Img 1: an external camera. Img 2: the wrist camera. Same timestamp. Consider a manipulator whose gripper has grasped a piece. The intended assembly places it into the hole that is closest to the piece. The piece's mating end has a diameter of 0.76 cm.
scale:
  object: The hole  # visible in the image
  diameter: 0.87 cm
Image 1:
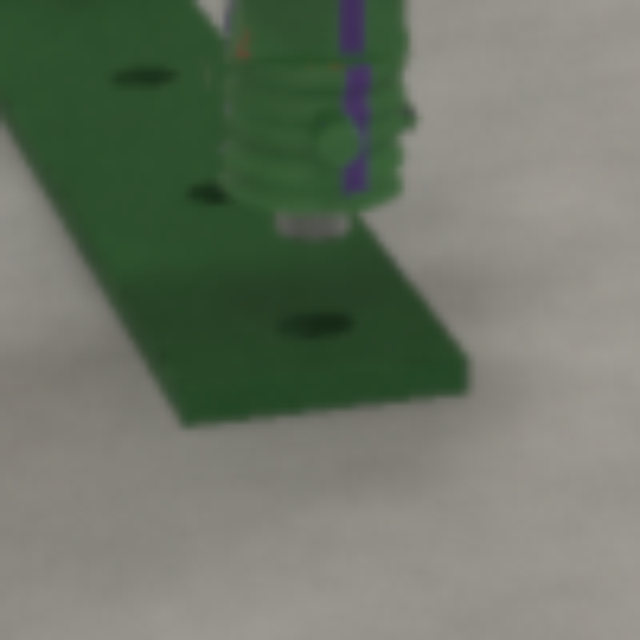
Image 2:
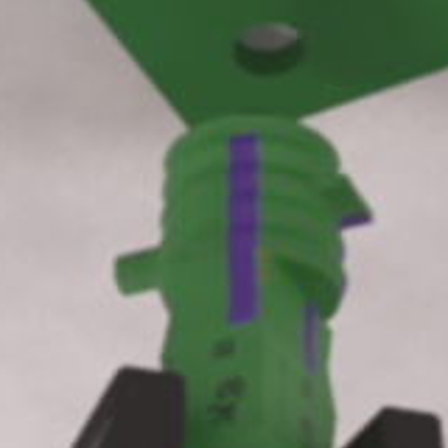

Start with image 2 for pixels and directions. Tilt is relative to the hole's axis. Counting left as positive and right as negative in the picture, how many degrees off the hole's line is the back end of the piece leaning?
2°

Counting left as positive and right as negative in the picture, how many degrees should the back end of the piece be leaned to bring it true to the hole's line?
-2°

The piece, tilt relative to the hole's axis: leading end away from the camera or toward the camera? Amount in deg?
toward, 5°

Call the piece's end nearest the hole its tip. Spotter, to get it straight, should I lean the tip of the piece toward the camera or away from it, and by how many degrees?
Away from the camera, 5°

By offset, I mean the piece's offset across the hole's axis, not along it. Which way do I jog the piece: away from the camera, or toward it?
toward

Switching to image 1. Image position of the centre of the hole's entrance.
(314, 325)

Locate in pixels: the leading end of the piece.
(311, 228)

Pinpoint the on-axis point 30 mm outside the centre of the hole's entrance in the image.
(299, 51)

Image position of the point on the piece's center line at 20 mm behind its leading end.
(316, 46)

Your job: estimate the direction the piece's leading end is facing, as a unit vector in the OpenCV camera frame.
[-0.03, 0.92, 0.39]

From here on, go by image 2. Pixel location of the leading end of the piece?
(251, 130)

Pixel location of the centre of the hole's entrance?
(269, 50)

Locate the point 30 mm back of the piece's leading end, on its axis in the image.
(251, 392)

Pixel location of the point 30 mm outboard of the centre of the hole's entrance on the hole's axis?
(282, 266)

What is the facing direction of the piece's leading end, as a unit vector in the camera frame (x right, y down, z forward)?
[0.00, -0.72, 0.69]

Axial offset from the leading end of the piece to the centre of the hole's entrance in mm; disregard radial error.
11.5 mm

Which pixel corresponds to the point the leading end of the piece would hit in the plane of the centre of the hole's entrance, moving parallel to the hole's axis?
(248, 56)

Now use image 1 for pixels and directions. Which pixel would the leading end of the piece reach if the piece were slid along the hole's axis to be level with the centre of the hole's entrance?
(317, 332)

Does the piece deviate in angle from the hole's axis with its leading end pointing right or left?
left
